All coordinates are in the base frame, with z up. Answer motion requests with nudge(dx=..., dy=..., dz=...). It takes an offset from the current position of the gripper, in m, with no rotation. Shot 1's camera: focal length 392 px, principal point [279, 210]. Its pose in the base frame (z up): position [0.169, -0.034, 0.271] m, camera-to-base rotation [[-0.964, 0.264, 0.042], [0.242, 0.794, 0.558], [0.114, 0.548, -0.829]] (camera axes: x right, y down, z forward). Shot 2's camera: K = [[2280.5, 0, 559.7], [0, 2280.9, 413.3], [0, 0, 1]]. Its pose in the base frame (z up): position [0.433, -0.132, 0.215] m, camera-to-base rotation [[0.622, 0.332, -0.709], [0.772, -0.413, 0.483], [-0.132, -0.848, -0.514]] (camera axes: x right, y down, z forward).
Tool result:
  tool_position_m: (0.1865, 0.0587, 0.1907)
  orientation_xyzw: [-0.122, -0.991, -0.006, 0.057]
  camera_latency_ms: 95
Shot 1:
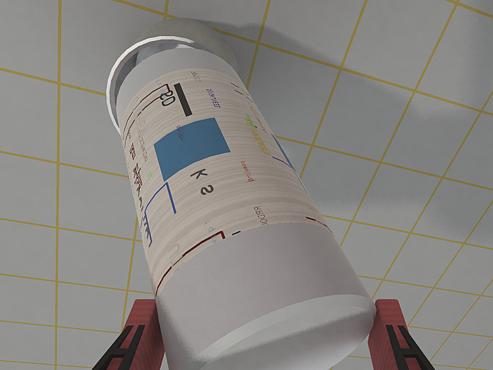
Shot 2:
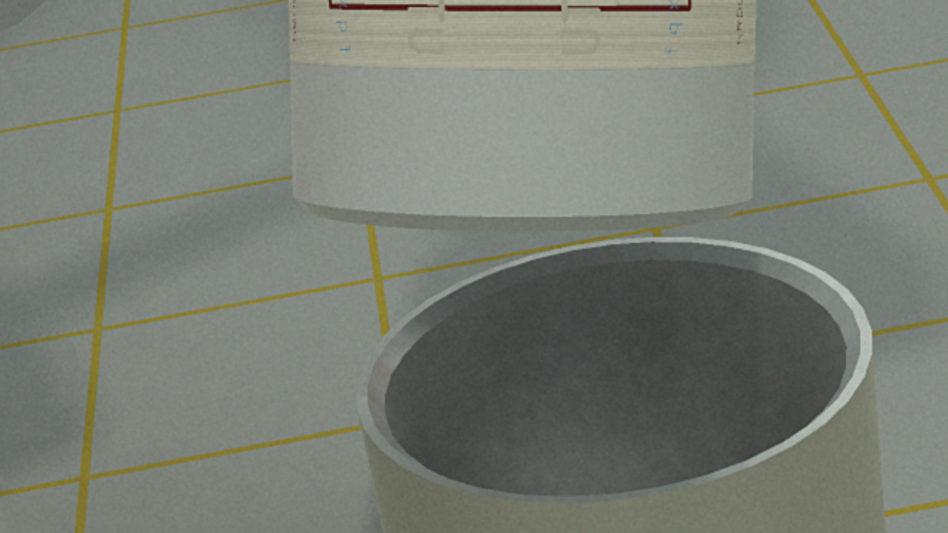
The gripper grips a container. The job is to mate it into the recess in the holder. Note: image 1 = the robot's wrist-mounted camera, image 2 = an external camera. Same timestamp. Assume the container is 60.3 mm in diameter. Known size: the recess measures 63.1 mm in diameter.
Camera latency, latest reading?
95 ms

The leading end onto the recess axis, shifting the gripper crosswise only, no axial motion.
nudge(dx=0.0082, dy=0.0050, dz=0.0000)

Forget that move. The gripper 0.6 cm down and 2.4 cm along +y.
nudge(dx=0.0000, dy=0.0240, dz=-0.0060)
